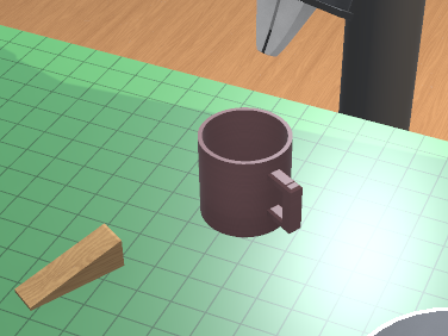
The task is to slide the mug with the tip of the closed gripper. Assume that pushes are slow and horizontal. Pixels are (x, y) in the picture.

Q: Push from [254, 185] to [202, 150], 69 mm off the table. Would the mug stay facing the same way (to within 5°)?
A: No
